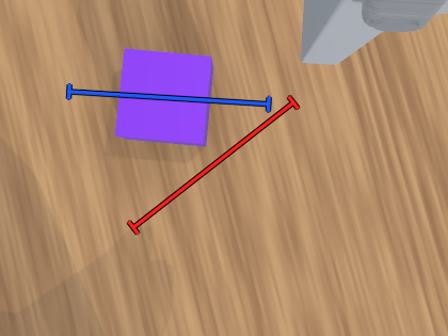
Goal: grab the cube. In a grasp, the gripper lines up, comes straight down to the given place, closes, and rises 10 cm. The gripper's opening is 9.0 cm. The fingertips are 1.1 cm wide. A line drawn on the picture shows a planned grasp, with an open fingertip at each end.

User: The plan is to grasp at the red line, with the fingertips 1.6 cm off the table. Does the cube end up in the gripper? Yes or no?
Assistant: No
